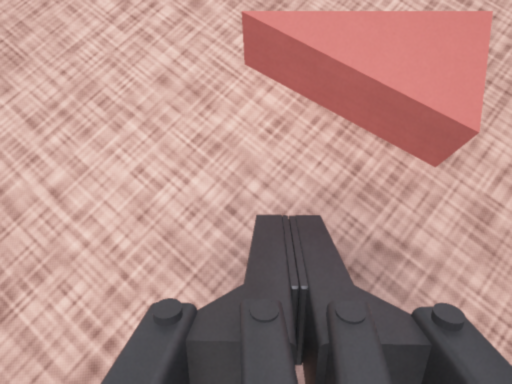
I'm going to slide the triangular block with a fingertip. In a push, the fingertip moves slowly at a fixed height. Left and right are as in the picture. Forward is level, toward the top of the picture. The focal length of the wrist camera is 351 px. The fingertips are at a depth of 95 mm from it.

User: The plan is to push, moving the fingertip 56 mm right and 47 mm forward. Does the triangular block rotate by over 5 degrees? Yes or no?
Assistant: Yes
